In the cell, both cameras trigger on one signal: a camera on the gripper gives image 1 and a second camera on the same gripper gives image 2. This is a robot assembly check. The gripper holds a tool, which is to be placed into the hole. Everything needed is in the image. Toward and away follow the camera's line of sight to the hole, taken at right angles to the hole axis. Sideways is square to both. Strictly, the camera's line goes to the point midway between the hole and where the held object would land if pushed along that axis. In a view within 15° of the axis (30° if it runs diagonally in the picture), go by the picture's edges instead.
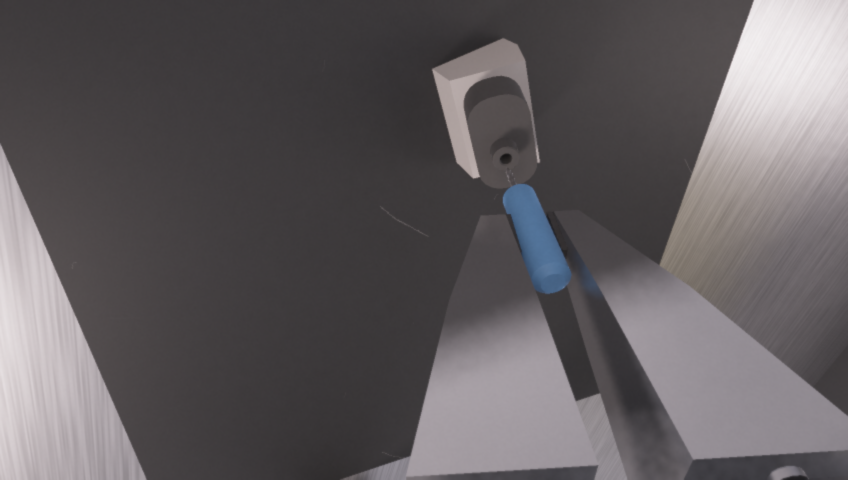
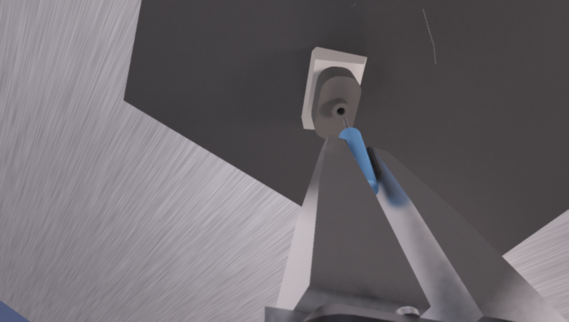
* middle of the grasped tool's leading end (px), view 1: (506, 167)
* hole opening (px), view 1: (506, 159)
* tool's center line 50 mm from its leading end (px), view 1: (542, 256)
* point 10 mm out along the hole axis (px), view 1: (510, 174)
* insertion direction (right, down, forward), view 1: [-0.04, -0.64, 0.77]
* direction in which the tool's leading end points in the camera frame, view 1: [-0.07, -0.60, 0.80]
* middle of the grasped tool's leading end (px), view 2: (343, 116)
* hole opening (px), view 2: (340, 111)
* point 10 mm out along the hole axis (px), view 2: (344, 120)
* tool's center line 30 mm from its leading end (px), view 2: (353, 148)
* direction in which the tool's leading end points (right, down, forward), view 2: [-0.01, -0.59, 0.81]
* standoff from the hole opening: 5.5 mm
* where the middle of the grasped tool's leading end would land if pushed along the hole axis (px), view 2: (342, 112)
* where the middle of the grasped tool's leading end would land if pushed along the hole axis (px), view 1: (504, 159)
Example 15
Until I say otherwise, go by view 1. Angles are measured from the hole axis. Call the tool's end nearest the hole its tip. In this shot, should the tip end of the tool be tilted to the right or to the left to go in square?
It should be tilted to the right.
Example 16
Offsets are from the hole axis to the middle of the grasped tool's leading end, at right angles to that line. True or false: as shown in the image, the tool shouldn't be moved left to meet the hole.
True
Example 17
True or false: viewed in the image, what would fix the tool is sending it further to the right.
True
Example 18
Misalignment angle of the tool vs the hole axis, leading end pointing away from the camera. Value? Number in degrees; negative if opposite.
2.4
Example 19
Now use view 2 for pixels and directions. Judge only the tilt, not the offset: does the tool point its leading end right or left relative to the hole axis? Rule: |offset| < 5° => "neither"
neither
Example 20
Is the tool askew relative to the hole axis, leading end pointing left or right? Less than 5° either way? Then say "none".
none
